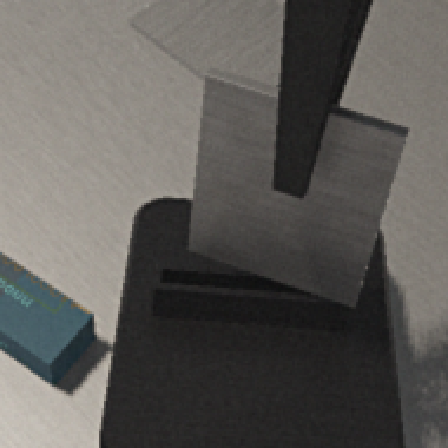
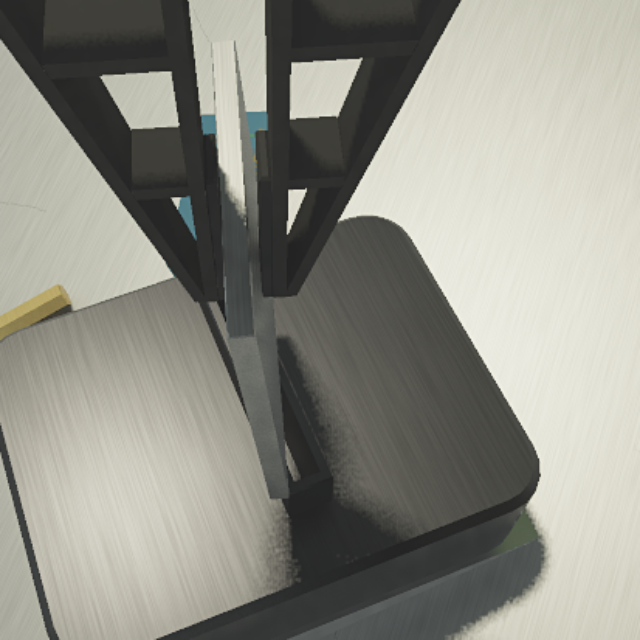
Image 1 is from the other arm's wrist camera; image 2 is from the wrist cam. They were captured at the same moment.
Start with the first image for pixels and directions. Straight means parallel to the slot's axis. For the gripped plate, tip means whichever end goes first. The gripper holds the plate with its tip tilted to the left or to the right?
The tip is tilted to the left.

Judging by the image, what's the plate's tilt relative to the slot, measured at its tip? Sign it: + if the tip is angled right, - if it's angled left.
-2°

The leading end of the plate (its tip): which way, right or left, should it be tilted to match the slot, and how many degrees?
Right, 2°

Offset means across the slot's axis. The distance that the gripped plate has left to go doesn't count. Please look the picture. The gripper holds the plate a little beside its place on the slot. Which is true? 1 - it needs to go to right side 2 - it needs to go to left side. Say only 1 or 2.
2

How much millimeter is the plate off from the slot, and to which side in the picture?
5.2 mm to the right

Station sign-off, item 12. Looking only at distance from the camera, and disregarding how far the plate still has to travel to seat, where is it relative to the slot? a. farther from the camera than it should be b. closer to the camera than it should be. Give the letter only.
a

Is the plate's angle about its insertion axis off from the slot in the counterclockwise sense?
No.

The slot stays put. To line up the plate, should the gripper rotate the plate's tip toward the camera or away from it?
Rotate the tip 4° toward the camera.

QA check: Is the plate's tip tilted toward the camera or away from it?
The tip is tilted 4° away from the camera.

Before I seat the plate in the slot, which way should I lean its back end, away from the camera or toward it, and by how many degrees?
Away from the camera, by 4 degrees.
